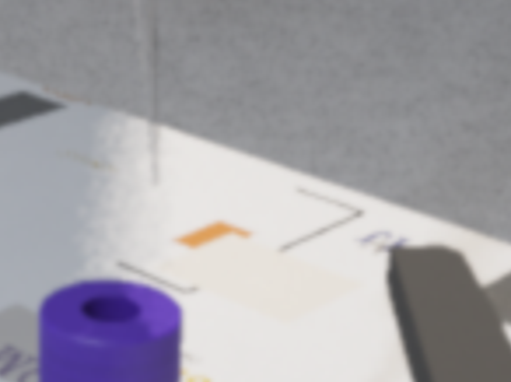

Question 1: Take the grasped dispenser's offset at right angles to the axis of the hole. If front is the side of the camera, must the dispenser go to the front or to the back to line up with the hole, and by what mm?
To the front, 26.4 mm.

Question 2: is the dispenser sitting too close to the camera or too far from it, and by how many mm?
too far from the camera, 26.4 mm

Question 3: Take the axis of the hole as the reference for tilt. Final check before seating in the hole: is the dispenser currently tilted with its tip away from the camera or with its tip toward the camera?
It is tilted with its tip 6° toward the camera.

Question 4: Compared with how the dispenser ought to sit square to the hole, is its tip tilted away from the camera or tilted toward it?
Toward it

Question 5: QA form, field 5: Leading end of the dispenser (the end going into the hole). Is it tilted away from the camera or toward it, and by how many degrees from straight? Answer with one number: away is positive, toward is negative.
-6°

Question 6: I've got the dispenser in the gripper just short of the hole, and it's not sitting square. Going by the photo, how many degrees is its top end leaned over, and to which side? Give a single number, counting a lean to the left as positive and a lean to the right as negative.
5°

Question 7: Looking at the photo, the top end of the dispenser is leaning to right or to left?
left

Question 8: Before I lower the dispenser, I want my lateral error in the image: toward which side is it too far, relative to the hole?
The right.
